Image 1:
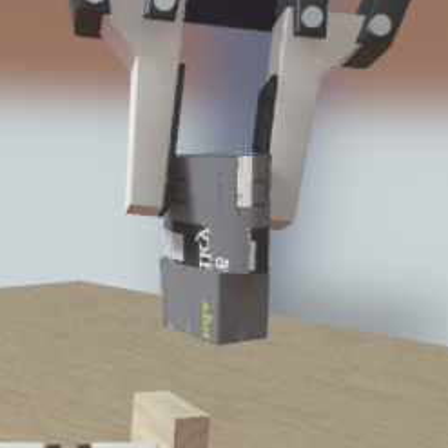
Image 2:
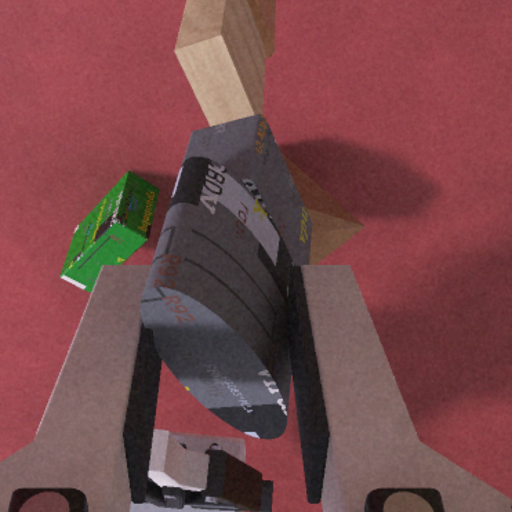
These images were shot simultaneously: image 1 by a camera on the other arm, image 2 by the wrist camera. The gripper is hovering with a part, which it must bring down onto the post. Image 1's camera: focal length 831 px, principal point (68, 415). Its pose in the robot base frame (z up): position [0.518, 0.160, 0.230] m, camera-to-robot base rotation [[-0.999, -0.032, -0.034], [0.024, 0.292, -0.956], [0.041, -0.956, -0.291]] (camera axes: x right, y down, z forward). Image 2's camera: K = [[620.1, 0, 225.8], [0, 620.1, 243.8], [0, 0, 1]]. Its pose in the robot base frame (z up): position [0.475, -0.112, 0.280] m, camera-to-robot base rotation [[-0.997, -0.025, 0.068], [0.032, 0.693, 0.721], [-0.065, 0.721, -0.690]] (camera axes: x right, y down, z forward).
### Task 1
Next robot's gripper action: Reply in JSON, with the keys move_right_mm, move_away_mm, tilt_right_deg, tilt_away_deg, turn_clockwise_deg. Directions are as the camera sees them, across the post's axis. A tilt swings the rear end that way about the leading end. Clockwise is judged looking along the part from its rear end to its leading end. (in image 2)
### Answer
{"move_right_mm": -8.1, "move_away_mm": -4.5, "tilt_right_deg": 5, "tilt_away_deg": -2, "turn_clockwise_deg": 2}
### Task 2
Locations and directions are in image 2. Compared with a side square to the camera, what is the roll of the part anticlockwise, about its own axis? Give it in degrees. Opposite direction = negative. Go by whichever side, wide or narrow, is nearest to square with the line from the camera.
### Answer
28.7
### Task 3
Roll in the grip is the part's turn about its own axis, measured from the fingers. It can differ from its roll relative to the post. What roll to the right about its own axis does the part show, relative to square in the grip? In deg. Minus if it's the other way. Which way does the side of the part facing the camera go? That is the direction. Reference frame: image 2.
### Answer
-23.2
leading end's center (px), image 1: (211, 330)
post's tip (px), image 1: (170, 403)
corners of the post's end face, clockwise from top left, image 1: (133, 392), (166, 390), (210, 415), (175, 418)
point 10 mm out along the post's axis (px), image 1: (173, 365)
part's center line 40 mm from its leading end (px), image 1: (213, 157)
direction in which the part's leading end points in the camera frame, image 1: [0.04, 0.95, 0.32]
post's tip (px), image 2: (220, 94)
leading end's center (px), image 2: (255, 180)
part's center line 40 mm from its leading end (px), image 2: (221, 371)
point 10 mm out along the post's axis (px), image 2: (216, 123)
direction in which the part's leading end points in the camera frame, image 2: [0.15, -0.74, 0.66]
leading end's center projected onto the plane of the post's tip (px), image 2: (258, 116)
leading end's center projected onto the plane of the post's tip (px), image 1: (204, 410)
